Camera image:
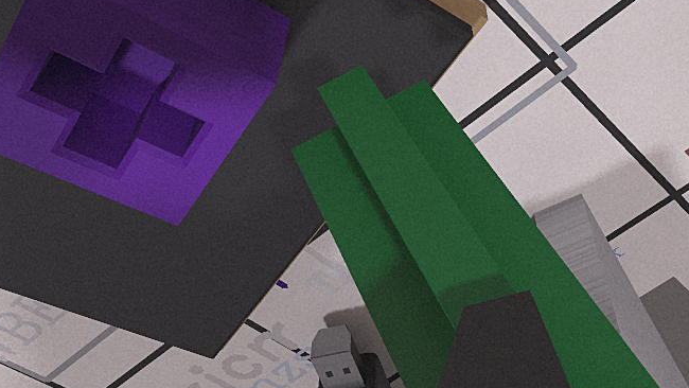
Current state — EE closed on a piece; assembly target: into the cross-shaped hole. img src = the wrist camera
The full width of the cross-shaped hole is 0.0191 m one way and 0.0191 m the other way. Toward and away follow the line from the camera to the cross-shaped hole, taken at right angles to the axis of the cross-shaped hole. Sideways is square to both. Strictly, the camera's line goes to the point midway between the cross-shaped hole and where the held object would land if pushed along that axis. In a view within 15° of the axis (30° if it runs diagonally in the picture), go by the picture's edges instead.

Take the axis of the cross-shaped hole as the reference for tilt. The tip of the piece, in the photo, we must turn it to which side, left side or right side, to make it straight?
right
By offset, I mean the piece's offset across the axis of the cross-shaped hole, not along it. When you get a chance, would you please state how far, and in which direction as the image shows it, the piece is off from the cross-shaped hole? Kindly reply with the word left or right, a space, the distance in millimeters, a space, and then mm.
right 29 mm
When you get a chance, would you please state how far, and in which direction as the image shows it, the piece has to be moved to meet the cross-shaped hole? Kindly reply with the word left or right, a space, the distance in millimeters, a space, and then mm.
left 29 mm
